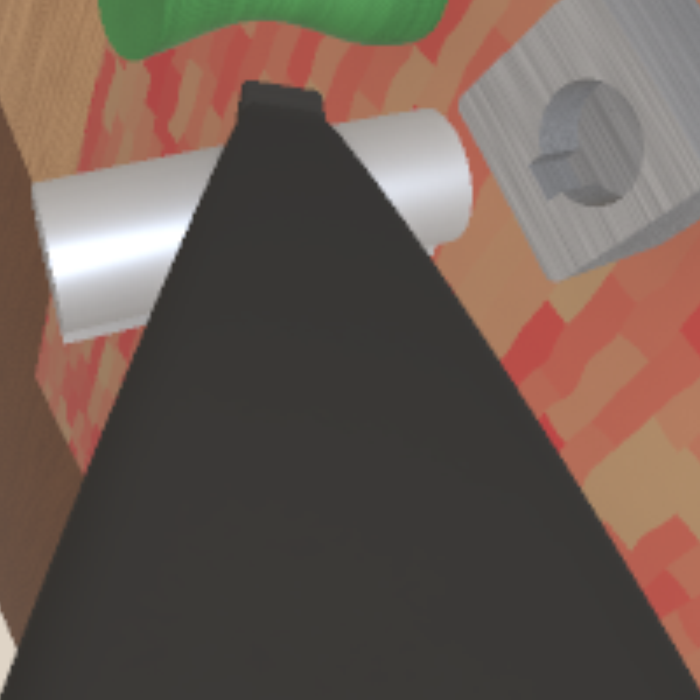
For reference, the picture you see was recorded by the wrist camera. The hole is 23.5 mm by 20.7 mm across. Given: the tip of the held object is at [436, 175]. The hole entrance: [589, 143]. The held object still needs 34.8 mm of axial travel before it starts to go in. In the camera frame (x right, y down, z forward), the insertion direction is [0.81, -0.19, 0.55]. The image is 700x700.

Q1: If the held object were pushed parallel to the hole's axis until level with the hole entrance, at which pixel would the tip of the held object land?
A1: [583, 148]
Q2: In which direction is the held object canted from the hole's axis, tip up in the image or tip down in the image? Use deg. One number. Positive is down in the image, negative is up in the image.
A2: -1
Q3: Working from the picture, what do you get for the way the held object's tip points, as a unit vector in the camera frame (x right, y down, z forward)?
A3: [0.94, -0.22, 0.28]
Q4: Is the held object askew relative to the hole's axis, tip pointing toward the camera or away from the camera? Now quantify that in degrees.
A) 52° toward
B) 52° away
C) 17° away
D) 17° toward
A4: D
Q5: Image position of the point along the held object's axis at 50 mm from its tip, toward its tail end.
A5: [61, 255]
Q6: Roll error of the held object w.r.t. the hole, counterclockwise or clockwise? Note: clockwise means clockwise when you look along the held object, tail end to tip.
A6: Counterclockwise
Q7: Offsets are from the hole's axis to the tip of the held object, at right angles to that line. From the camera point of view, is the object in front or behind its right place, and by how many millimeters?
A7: Behind, 1.3 mm
